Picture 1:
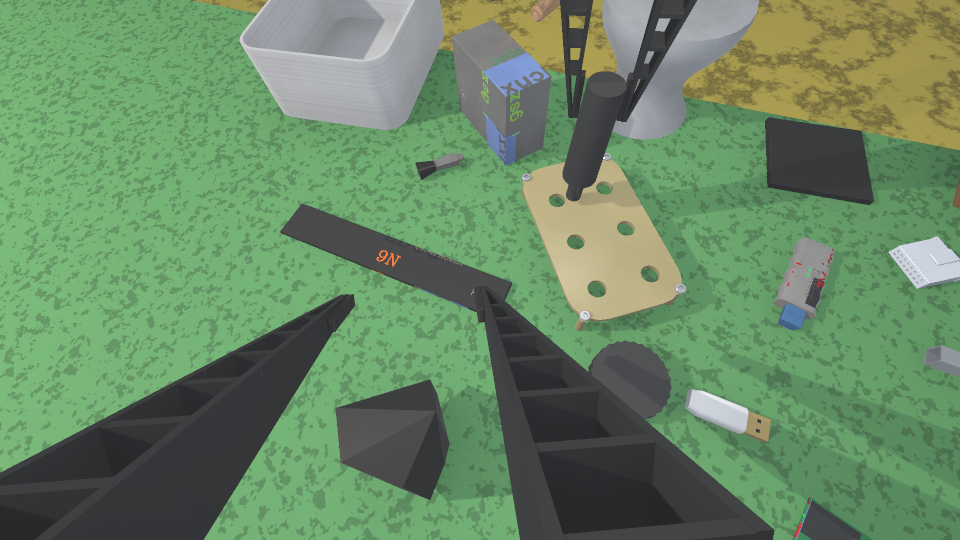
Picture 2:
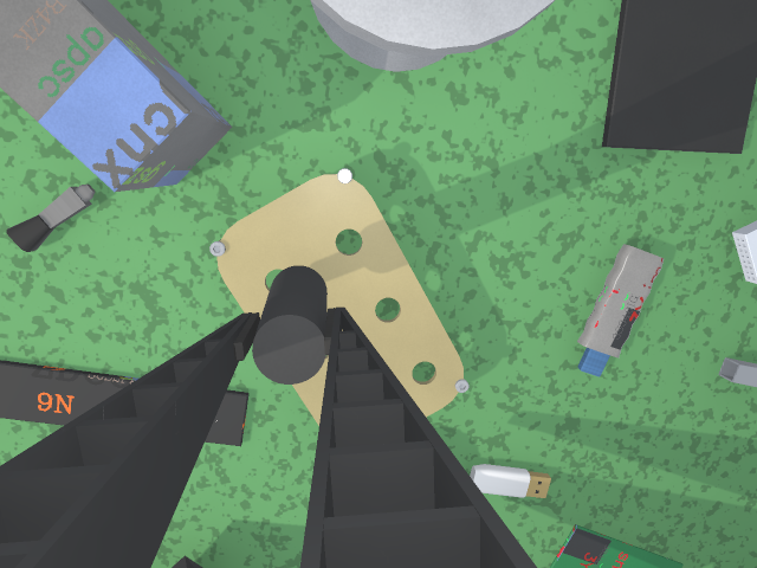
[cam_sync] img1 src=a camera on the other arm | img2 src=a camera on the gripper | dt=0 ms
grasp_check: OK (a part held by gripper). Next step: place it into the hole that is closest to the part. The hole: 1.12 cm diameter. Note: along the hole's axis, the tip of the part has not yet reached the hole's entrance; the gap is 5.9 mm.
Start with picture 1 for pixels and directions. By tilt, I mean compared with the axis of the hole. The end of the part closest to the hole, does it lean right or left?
It leans left.
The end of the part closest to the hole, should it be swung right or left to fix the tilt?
It should be swung right.
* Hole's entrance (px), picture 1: [557, 200]
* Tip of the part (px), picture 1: [573, 195]
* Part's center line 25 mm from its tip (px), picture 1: [581, 169]
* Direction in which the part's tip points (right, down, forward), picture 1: [0.02, 0.46, 0.89]
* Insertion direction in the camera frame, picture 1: [0.05, 0.45, 0.89]
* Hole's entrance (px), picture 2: [278, 282]
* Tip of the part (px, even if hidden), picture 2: [300, 282]
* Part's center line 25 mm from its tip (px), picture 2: [298, 296]
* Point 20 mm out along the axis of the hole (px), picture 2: [272, 293]
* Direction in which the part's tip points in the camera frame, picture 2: [-0.12, -0.21, 0.97]
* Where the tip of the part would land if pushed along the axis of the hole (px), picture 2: [301, 279]
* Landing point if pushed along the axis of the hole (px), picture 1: [571, 201]
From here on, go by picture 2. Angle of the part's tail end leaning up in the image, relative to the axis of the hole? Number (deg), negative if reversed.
1
